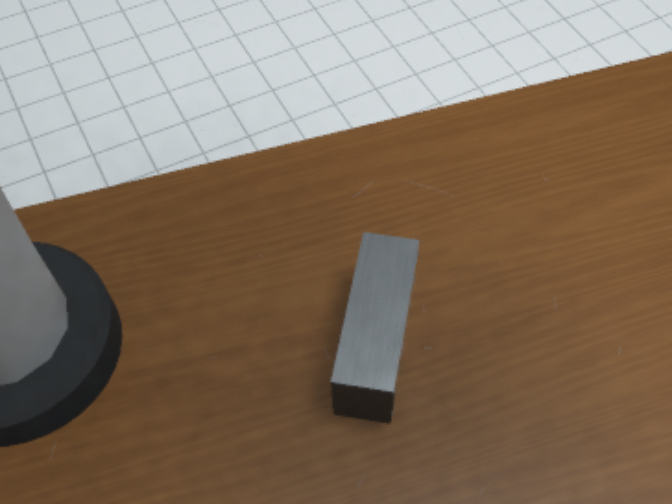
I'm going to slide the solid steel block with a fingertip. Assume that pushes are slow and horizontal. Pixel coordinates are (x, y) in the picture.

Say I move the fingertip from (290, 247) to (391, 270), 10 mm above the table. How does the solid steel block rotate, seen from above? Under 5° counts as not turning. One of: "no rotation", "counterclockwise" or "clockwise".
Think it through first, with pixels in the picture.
In the picture, it goes mostly right.
The center of mass is at (376, 326). Projected to the push's height, it's at (376, 332).
The push's line passes above the center of mass.
Pushing right, above the center of mass, turns it clockwise.
Answer: clockwise
